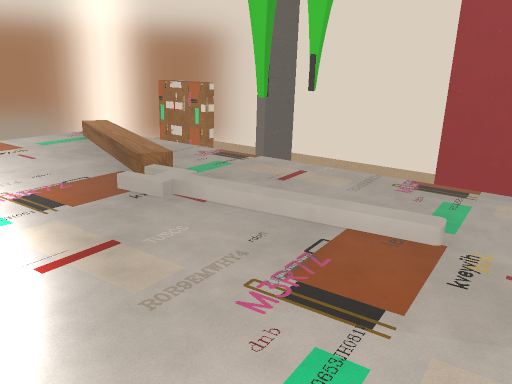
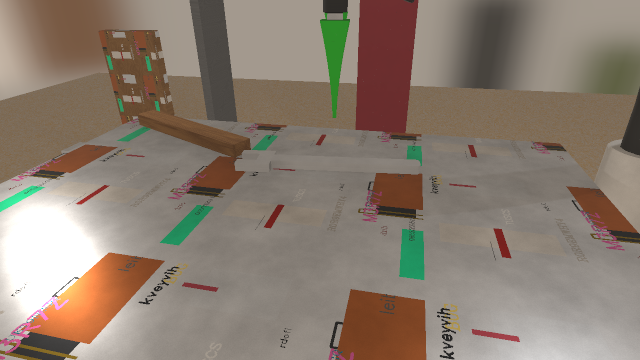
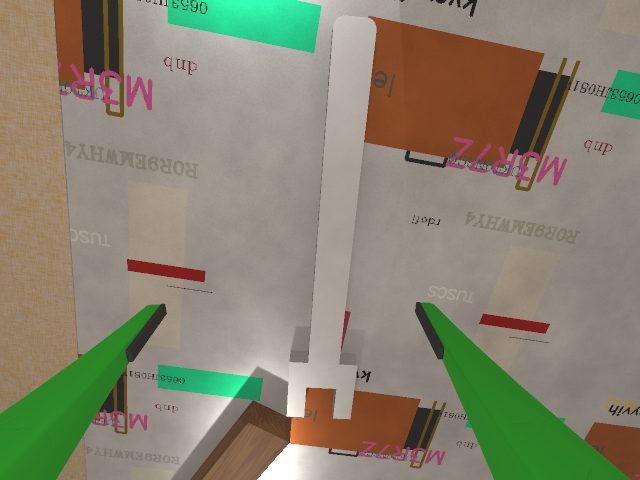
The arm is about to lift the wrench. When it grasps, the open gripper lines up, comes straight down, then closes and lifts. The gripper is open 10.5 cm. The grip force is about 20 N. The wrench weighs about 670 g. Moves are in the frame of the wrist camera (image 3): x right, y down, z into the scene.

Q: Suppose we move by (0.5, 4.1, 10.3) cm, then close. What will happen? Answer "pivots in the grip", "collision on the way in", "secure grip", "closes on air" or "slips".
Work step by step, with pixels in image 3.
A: Open fingertips: (235, 339) and (383, 337)
Their height above the table: 0.5 cm
Way in: clear.
The fingers overlap it by 0.8 cm from their tips.
Width at the pads: 2.2 cm
Once gripped, the pads press on it about 5° from head-on.
Weight: about 670 g
Center of mass: (331, 271), 5.3 cm horizontally from the middle of where it's gripped
That's more twist than the pads can resist.
Answer: pivots in the grip

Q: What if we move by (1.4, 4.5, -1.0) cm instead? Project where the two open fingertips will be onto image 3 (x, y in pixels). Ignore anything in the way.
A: (191, 426) and (457, 423)

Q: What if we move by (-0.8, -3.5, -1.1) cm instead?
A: (135, 224) and (403, 223)

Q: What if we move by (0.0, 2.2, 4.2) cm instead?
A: (199, 334) and (394, 333)

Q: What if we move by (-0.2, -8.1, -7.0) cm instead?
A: (25, 8) and (487, 10)
